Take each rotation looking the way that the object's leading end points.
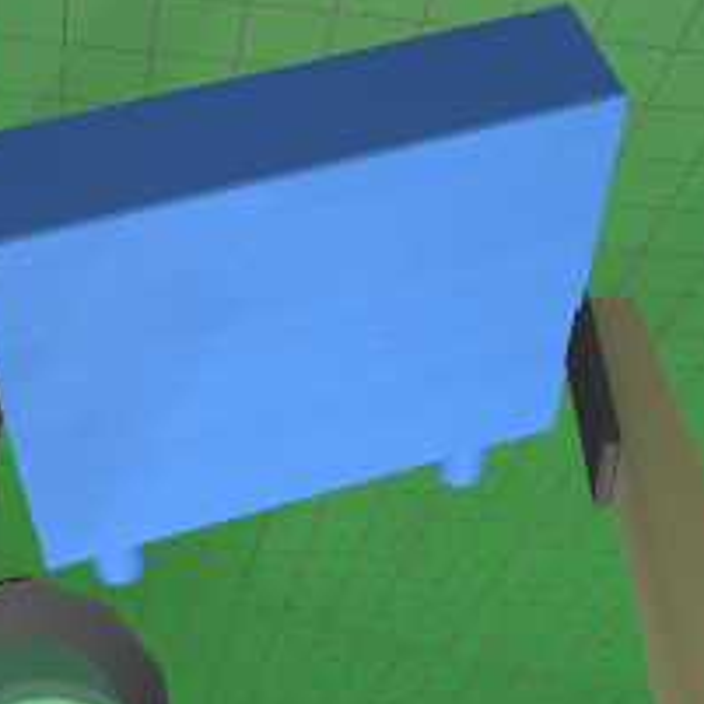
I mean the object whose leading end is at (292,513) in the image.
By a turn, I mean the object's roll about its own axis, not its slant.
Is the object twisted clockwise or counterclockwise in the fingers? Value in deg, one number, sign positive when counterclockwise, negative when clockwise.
18

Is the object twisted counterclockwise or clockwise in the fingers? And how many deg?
18° counterclockwise
